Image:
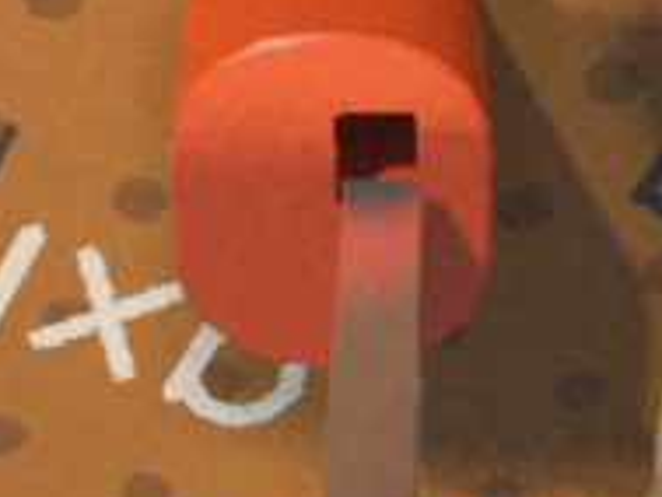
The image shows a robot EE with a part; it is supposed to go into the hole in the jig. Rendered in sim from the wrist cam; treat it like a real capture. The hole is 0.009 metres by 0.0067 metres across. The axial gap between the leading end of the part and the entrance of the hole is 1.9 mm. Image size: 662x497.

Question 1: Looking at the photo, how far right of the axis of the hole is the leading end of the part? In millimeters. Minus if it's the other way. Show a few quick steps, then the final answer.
Tip at (384, 222), hole at (375, 160)
Gap along the axis ≈ 1.9 mm
Pushed straight in, it lands at (384, 209)
Its miss has a component of 7.8 px right
Scale that way ≈ 12.46 px/mm
Offset = 7.8 / 12.46 = 0.6 mm
Answer: +0.6
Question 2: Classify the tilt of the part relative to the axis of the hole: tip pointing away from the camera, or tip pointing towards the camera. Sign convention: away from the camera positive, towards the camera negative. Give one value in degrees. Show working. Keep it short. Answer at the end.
Tip at (384, 222)
30 mm back along its center line: (374, 459)
If it were straight, that would be at (389, 466)
The difference has a component of 6.5 px towards the camera
At about 10.94 px/mm, that's 6.5 / 10.94 = 0.6 mm
Its tail end leans asin(0.6 / 30) = 1° that way, so its tip points away from the camera
Answer: +1
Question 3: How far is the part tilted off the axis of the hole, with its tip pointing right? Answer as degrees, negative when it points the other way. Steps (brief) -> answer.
Tip at (384, 222)
30 mm back along its center line: (374, 459)
If it were straight, that would be at (389, 466)
The difference has a component of 15.1 px left
At about 14.28 px/mm, that's 15.1 / 14.28 = 1.1 mm
Its tail end leans asin(1.1 / 30) = 2° that way, so its tip points right
Answer: +2
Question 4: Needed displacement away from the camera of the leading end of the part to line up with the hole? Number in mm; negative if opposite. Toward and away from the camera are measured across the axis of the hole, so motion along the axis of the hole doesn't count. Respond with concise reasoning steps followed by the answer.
Tip at (384, 222), hole at (375, 160)
Gap along the axis ≈ 1.9 mm
Pushed straight in, it lands at (384, 209)
Its miss has a component of 49.1 px away from the camera
Scale that way ≈ 10.33 px/mm
Offset = 49.1 / 10.33 = 4.8 mm
Answer: -4.8
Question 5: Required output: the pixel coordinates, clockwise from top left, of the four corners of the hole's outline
(332, 112), (417, 111), (417, 205), (335, 206)
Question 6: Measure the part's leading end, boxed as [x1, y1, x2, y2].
[349, 181, 419, 262]
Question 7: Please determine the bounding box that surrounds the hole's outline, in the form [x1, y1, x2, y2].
[332, 111, 417, 206]
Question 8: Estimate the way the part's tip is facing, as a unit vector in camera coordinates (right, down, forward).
[0.01, -0.55, 0.84]
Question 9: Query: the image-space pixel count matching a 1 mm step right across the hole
12.5
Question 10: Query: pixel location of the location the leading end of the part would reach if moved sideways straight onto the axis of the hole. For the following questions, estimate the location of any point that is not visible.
(375, 173)
